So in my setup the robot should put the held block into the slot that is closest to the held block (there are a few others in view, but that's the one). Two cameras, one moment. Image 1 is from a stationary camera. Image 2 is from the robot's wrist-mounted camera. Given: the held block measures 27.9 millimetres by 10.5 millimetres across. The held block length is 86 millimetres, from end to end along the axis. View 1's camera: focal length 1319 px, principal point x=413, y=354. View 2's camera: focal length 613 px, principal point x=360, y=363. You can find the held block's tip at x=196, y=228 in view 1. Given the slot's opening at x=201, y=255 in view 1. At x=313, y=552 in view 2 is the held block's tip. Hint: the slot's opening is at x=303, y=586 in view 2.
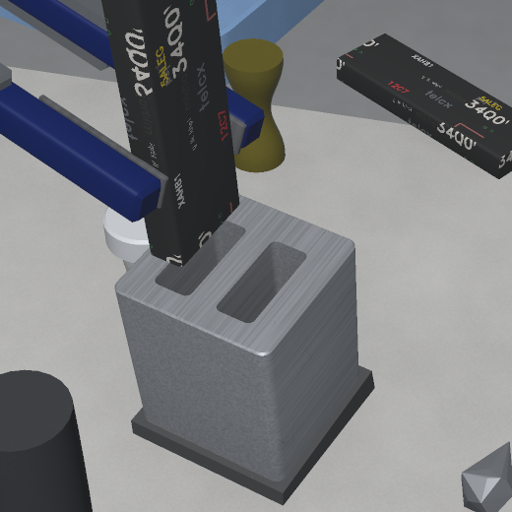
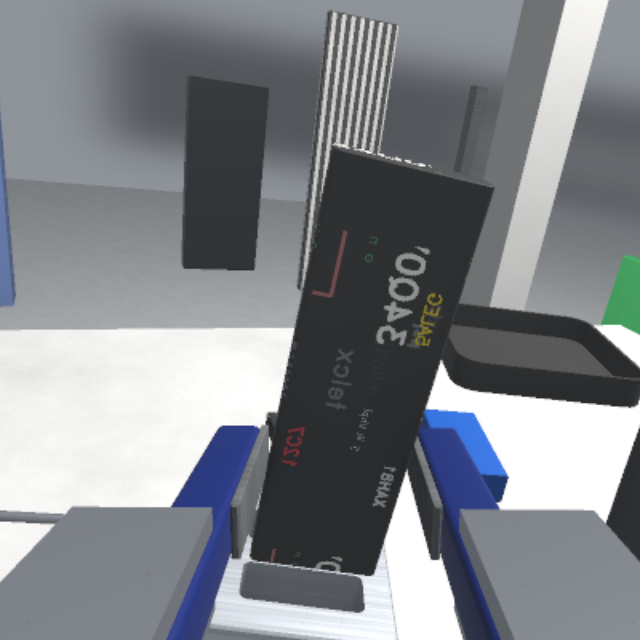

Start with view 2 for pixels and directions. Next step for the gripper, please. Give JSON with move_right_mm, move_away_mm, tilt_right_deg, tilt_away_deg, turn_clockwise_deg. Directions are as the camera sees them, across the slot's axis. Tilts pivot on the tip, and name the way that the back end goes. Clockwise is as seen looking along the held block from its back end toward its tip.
{"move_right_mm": -0.2, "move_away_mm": 0.1, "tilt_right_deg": 0, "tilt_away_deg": 0, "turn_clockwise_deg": 0}
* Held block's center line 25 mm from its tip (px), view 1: x=185, y=156
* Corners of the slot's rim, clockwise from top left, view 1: x=213, y=215, x=248, y=229, x=188, y=297, x=152, y=281
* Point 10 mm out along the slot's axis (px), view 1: x=196, y=228
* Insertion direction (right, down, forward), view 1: [-0.01, 0.64, 0.77]
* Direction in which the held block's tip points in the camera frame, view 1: [-0.02, 0.64, 0.77]
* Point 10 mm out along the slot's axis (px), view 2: x=311, y=553
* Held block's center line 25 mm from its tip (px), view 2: x=336, y=460
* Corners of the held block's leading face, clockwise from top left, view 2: x=253, y=528, x=371, y=545, x=374, y=577, x=248, y=560
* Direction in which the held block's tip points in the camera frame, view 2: [-0.23, 0.89, 0.39]
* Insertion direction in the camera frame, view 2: [-0.23, 0.89, 0.39]
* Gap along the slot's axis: 10.4 mm
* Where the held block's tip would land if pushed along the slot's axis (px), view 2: x=304, y=587
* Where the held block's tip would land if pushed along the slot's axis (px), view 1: x=200, y=255
